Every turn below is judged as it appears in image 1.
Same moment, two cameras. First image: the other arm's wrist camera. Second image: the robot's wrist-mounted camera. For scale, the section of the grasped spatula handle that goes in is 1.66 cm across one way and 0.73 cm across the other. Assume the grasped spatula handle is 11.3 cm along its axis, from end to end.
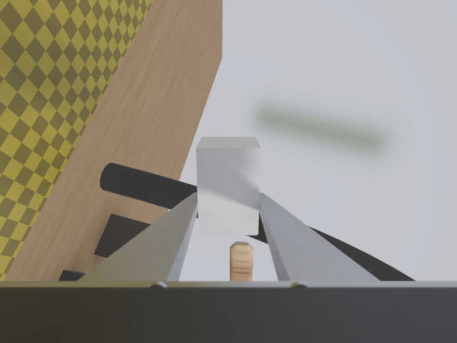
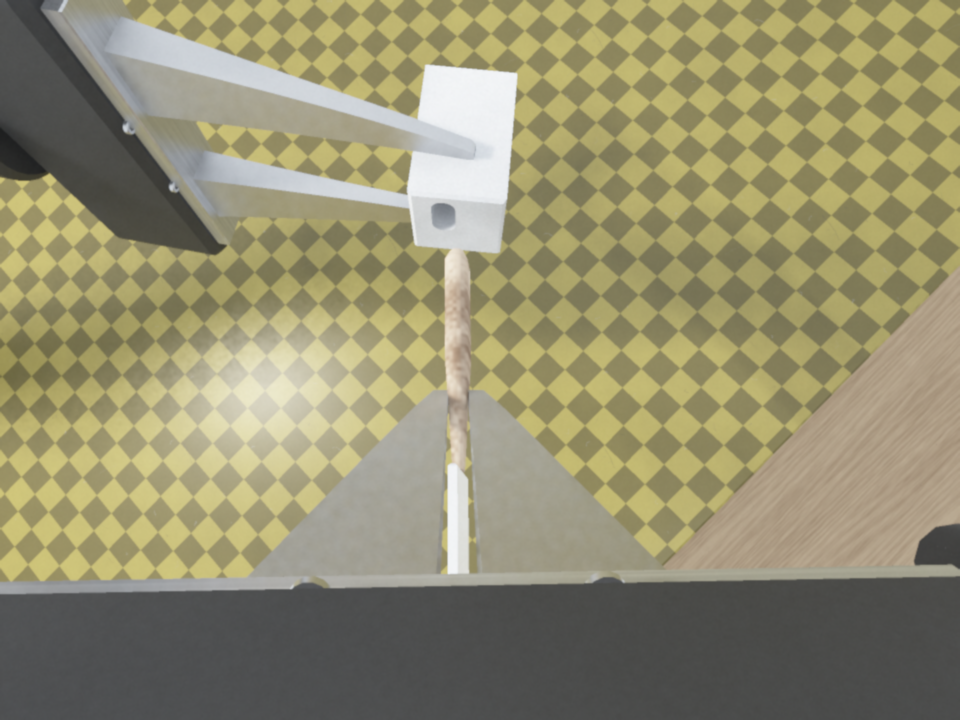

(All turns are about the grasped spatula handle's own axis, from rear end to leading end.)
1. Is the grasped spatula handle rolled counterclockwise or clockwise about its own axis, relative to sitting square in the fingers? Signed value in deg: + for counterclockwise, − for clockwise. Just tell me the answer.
-6

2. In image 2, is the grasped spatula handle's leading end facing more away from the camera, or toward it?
Away
